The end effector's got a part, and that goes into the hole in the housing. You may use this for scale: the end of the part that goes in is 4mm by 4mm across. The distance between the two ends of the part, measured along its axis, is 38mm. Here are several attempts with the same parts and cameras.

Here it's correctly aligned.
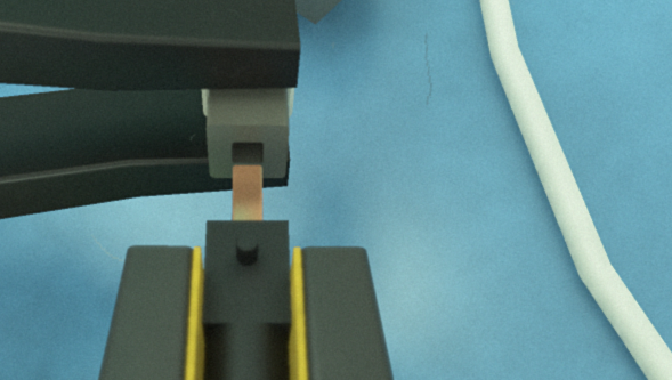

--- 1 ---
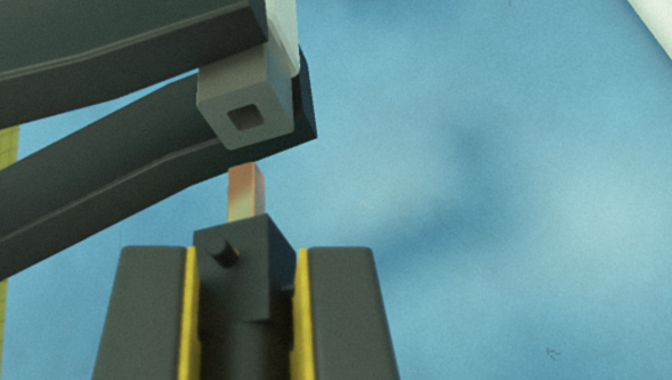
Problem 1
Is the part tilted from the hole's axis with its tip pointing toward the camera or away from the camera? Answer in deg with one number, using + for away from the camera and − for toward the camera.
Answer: 0
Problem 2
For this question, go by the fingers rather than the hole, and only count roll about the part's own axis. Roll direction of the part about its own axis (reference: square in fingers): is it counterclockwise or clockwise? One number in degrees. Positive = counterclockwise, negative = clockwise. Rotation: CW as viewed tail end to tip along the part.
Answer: 24
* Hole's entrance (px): (246, 117)

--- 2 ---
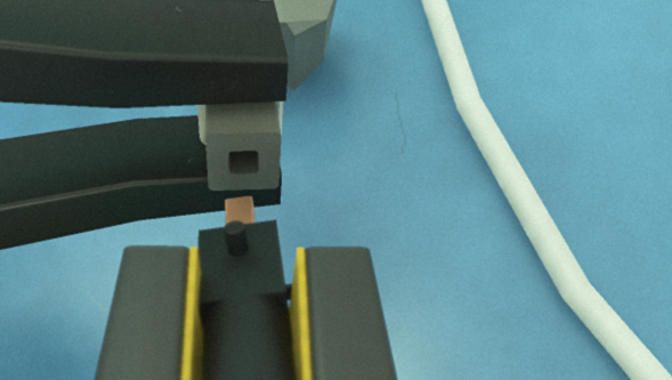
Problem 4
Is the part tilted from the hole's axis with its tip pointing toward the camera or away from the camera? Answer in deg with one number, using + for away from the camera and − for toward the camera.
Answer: 11
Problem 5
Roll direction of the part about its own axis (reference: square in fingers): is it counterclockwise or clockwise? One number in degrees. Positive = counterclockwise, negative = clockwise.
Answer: 8
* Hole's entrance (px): (243, 162)

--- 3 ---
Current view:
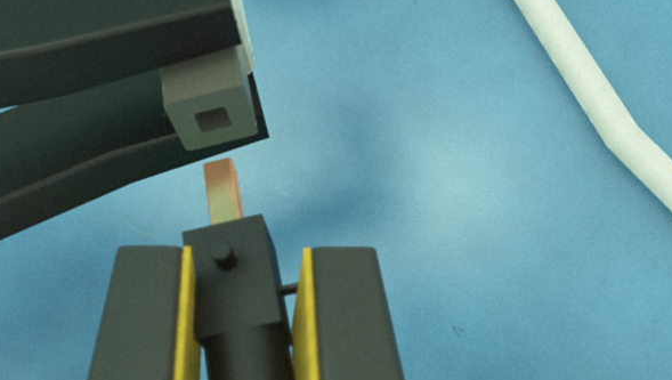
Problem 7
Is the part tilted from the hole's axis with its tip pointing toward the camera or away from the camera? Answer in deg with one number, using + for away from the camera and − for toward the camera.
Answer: 0
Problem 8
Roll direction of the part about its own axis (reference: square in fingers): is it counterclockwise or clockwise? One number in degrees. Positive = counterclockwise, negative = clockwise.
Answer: 12
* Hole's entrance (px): (213, 120)

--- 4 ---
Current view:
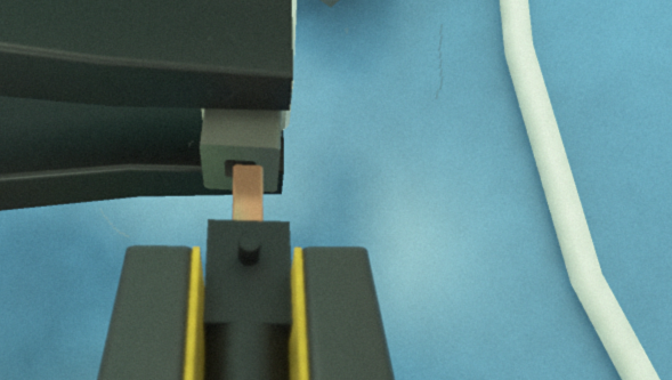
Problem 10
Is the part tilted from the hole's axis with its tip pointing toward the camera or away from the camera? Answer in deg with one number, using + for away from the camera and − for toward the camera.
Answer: 5
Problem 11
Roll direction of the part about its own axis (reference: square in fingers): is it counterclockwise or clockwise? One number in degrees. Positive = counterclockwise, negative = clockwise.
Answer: -2
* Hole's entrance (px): (240, 169)

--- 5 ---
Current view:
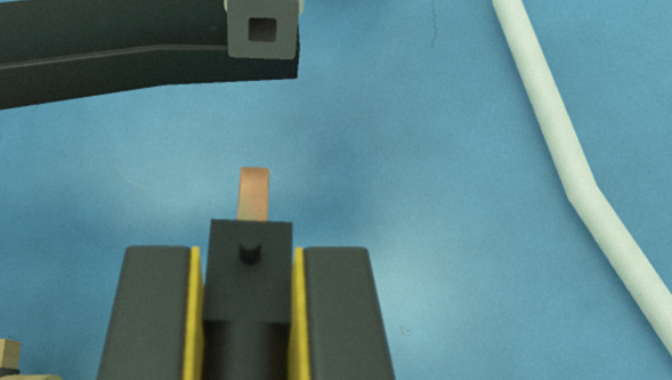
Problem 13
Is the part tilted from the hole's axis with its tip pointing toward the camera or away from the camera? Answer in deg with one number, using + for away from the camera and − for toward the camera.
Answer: 0
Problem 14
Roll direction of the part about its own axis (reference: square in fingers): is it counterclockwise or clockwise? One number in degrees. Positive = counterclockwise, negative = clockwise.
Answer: 0
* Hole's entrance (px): (262, 30)

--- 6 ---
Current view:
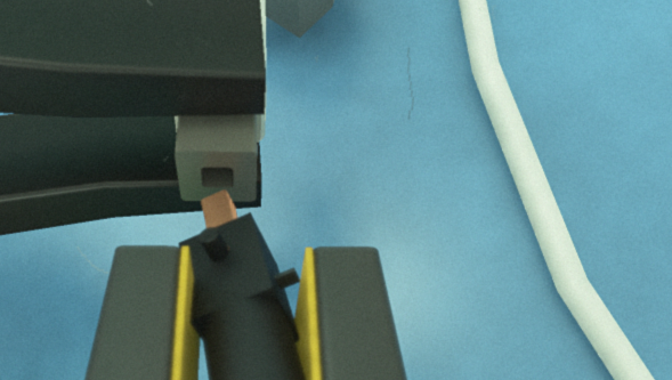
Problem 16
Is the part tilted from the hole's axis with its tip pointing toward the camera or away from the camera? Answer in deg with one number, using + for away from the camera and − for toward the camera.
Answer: 18
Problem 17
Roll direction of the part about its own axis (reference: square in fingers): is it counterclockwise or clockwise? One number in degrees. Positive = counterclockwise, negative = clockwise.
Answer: 22
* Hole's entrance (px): (217, 177)

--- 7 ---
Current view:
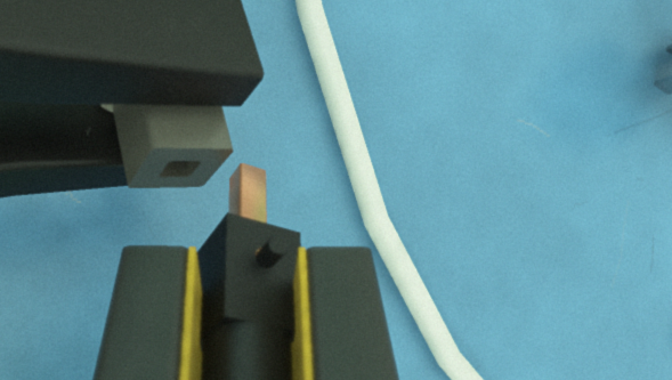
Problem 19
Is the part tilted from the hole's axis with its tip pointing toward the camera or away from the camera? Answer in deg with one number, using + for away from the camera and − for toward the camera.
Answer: 17
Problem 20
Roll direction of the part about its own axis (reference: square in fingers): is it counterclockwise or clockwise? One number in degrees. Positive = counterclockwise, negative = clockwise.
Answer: -25
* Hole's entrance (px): (179, 169)
